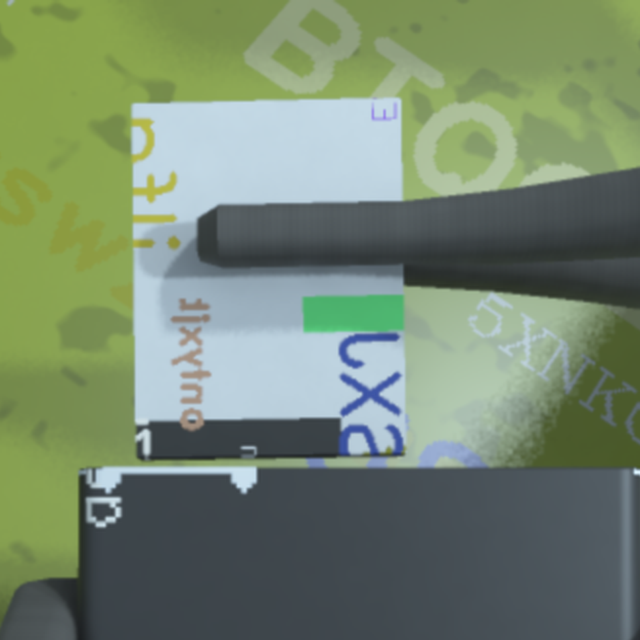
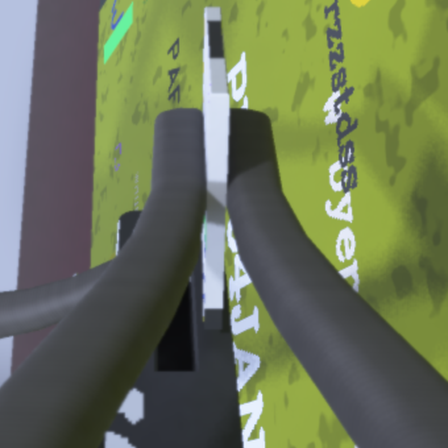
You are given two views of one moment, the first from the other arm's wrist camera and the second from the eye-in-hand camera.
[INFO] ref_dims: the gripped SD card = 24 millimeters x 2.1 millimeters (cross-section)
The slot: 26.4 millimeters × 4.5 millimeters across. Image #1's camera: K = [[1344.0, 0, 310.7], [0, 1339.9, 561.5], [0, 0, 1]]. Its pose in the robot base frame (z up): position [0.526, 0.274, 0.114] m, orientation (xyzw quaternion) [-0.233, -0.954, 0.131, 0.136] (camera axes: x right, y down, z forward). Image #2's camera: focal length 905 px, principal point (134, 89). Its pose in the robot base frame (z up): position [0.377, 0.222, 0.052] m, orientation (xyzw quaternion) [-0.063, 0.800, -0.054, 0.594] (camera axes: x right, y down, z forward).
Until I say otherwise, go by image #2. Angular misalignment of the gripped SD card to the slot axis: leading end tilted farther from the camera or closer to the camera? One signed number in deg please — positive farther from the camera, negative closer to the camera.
-1
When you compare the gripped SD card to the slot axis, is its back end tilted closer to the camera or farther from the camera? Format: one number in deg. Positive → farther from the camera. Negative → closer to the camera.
1
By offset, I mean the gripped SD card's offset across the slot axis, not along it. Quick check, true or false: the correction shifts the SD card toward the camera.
True
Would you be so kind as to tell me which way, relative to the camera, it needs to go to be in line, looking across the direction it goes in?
Toward the camera
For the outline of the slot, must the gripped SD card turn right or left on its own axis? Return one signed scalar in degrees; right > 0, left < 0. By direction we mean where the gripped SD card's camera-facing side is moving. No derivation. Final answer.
1
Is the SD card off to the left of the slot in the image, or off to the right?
It's off to the right.
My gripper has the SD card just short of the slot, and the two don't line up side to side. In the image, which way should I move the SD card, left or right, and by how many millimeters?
Left, 4.6 mm
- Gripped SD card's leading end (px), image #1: (271, 458)
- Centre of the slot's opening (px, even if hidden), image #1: (304, 474)
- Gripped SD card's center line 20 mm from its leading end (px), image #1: (268, 236)
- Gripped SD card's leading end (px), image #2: (210, 267)
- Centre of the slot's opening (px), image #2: (174, 293)
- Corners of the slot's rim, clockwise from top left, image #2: (157, 231), (188, 231), (195, 369), (157, 369)
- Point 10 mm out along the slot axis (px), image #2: (174, 231)
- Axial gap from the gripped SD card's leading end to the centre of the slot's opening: 1.9 mm
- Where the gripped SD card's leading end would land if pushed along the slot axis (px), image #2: (210, 278)
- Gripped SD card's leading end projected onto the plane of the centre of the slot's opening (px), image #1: (271, 479)
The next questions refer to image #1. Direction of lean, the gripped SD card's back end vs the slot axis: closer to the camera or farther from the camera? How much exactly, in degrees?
0°
